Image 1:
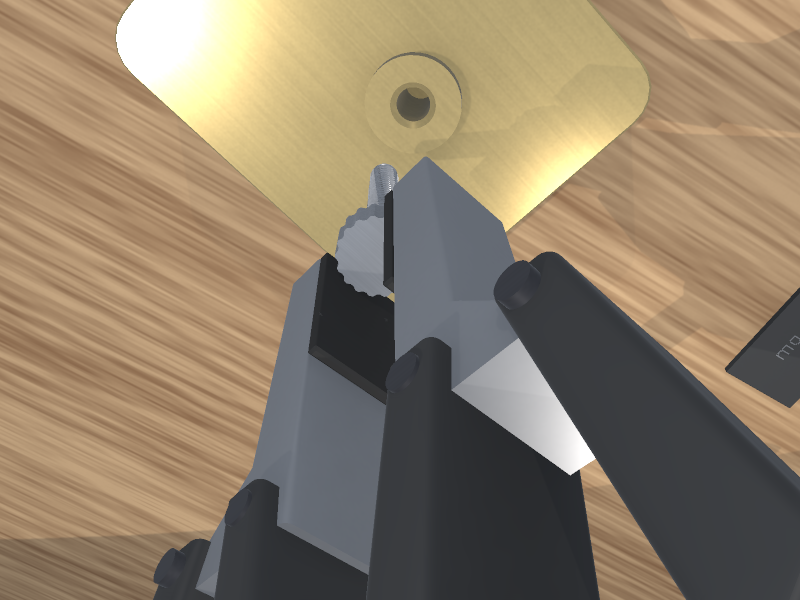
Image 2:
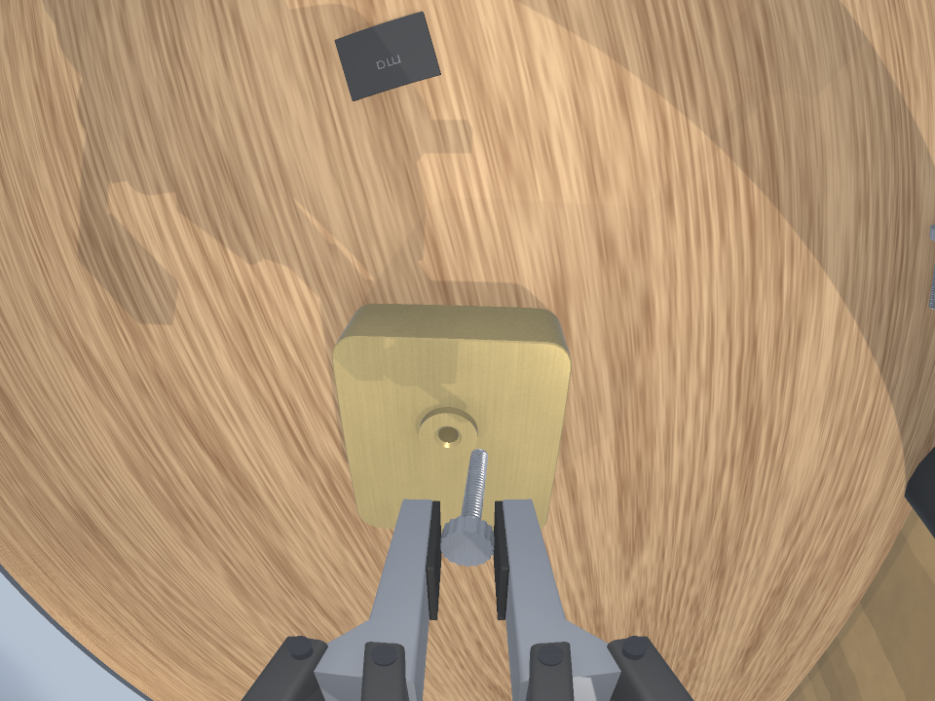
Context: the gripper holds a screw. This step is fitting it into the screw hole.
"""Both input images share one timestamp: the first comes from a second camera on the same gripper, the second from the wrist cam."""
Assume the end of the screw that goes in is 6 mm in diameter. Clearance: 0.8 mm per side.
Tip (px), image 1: [384, 176]
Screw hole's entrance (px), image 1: [412, 105]
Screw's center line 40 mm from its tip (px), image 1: [379, 251]
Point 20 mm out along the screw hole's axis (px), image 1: [405, 127]
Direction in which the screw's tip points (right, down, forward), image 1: [-0.01, -0.46, 0.89]
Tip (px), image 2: [479, 455]
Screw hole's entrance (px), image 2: [448, 437]
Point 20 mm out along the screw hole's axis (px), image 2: [443, 474]
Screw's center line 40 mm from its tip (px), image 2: [467, 542]
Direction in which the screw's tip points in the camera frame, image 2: [0.10, -0.40, 0.91]
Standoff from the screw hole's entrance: 15 mm
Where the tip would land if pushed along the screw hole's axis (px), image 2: [480, 428]
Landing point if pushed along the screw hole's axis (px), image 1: [391, 156]

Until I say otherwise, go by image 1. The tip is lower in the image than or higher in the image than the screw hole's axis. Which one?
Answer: Lower

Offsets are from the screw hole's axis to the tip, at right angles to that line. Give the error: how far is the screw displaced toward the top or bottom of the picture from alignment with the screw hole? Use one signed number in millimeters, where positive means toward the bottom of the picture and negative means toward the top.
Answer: +12 mm

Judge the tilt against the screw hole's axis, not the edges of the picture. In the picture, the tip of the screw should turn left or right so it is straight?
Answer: right
